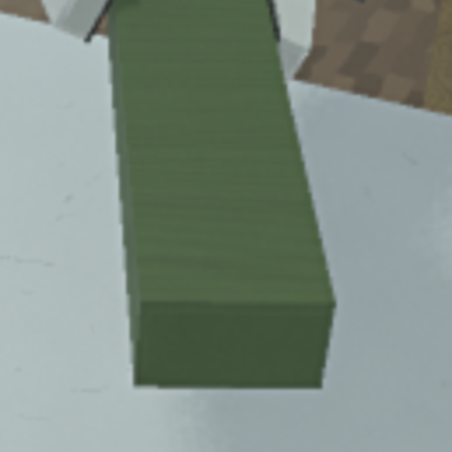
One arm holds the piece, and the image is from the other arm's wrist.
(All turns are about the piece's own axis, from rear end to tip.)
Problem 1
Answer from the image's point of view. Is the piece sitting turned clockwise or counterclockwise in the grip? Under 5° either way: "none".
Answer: Counterclockwise
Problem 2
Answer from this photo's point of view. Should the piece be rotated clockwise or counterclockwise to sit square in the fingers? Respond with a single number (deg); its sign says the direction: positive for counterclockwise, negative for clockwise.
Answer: -24
